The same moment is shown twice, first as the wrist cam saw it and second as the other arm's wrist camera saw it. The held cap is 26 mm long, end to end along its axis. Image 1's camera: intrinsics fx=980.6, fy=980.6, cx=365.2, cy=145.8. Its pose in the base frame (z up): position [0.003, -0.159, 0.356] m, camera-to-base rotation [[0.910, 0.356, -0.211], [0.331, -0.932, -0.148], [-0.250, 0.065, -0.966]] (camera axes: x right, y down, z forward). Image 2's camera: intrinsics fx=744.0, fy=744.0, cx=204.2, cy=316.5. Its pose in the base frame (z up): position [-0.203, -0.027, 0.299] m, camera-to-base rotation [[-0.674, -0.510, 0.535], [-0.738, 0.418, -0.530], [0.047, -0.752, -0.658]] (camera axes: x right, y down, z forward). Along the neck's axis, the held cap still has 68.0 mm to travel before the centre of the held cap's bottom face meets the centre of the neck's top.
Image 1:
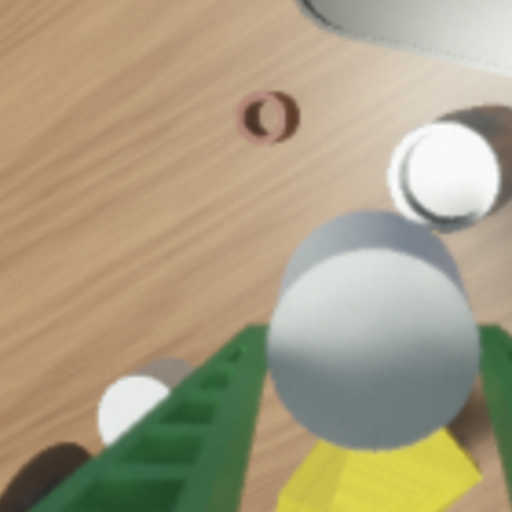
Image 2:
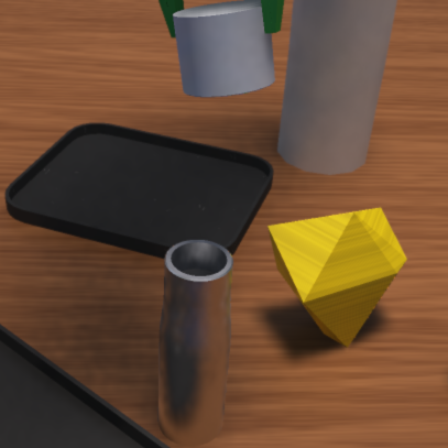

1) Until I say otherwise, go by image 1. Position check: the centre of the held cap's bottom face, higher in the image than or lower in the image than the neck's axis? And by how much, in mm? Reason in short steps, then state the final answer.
Leading end at [372, 298], neck at [442, 178]
Gap along the axis ≈ 68.0 mm
Pushed straight on, it lands at [438, 239]
Its miss has a component of 61.4 px down in the image
Scale that way ≈ 4.01 px/mm
Offset = 61.4 / 4.01 = 15.3 mm
=> 15.3 mm lower
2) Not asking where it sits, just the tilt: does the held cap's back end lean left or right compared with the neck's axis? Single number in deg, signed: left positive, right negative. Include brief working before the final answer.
Leading end at [372, 298]
20 mm back along its center line: [373, 338]
If it were straight, that would be at [342, 324]
The difference has a component of 29.8 px right
At about 6.0 px/mm, that's 29.8 / 6.0 = 5.0 mm
Its back end leans asin(5.0 / 20) = 14° that way, so its leading end points left
=> -14
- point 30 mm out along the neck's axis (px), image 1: [418, 191]
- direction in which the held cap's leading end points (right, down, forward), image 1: [0.00, -0.18, 0.98]
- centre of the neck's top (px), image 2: [199, 258]
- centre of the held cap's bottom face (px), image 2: [229, 85]
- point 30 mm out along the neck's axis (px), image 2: [202, 195]
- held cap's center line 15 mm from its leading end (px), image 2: [224, 41]
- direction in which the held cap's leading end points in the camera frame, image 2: [0.12, 0.87, 0.48]
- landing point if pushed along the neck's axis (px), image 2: [217, 240]
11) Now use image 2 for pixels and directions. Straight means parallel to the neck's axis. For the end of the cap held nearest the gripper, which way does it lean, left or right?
left
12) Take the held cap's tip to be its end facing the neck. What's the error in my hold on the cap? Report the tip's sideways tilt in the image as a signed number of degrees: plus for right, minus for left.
10°
